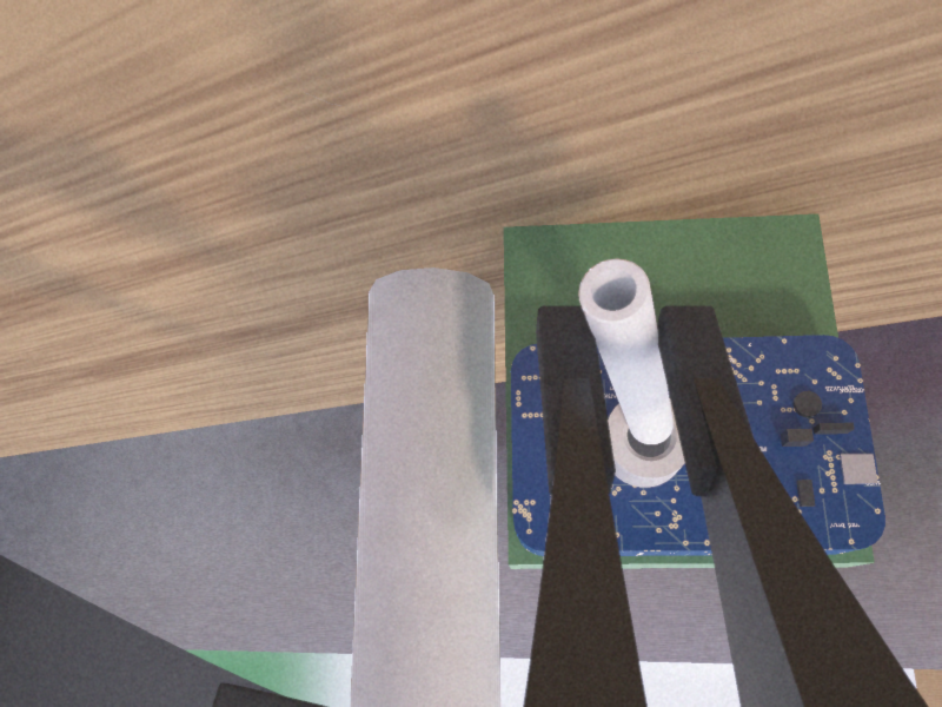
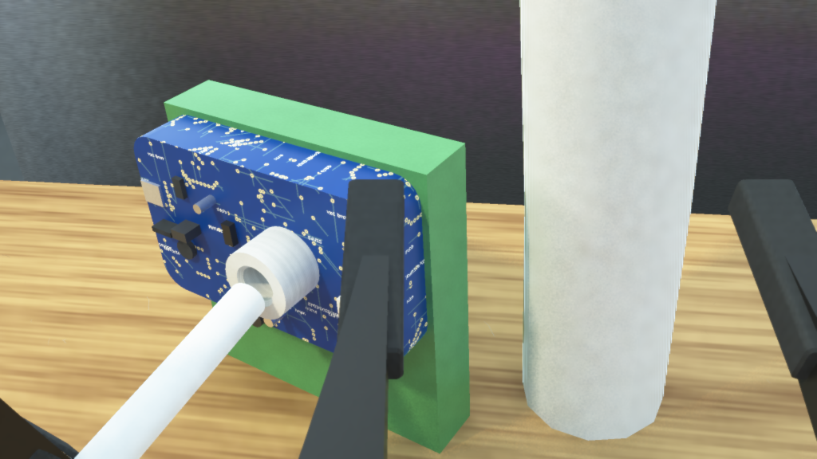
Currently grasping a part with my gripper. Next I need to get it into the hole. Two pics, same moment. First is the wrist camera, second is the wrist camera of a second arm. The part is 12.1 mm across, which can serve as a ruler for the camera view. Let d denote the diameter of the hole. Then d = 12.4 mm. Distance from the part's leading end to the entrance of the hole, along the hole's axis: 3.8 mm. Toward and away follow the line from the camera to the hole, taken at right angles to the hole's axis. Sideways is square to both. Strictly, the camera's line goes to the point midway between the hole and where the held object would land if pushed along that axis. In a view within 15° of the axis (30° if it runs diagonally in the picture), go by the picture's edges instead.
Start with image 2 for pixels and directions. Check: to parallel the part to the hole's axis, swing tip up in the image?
no
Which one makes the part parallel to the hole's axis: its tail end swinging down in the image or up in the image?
up
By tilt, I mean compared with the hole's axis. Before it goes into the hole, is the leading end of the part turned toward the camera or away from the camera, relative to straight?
away
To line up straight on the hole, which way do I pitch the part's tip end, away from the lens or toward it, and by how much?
Toward the lens, 7°
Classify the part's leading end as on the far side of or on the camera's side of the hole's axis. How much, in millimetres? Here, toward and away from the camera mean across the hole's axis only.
far side, 1.7 mm
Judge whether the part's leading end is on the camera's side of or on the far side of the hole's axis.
far side
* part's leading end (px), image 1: [650, 423]
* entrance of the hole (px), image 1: [649, 434]
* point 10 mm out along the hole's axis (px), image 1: [654, 426]
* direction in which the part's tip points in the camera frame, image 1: [0.28, 0.32, 0.91]
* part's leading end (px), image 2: [247, 299]
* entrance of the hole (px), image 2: [255, 286]
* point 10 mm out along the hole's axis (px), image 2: [232, 304]
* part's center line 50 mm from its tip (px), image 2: [147, 413]
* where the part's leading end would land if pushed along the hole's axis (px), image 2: [256, 292]
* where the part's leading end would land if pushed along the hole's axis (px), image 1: [649, 426]
